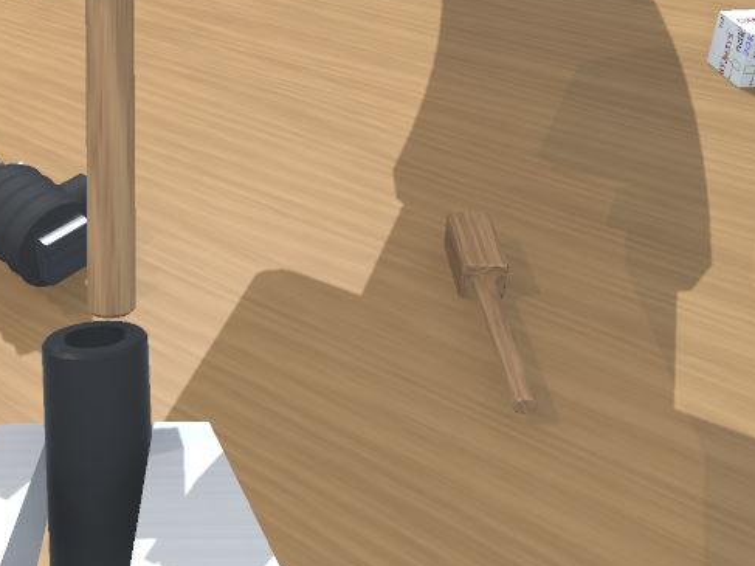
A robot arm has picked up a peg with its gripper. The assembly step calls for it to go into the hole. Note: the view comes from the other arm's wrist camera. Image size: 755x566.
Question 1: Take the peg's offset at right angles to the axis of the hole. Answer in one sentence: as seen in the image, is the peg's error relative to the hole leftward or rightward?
Its error is rightward.
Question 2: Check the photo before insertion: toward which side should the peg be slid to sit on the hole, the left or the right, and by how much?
The left, 2 mm
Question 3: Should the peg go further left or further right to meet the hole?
left
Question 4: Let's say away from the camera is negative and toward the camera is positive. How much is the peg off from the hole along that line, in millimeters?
-3 mm
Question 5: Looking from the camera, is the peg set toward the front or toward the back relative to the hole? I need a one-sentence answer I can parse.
It is set toward the back.
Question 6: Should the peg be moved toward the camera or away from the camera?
toward the camera
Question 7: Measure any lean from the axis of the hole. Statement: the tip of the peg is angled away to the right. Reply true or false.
false
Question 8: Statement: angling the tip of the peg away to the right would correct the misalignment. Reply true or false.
true
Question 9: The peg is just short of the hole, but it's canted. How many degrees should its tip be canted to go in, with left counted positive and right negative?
-2°
